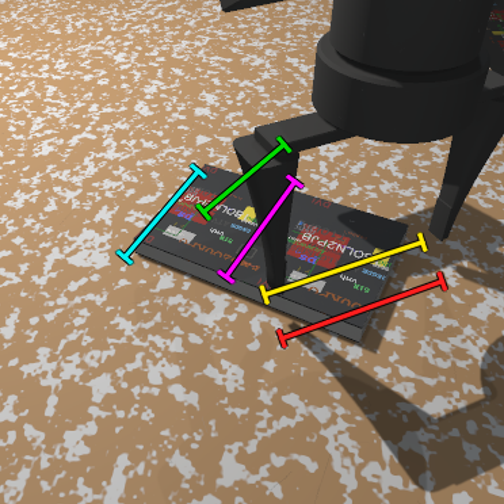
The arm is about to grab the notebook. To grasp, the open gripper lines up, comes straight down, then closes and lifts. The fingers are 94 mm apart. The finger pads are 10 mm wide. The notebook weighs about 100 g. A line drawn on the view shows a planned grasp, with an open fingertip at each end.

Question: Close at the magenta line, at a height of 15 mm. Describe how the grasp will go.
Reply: The fingers miss it, and close on air.
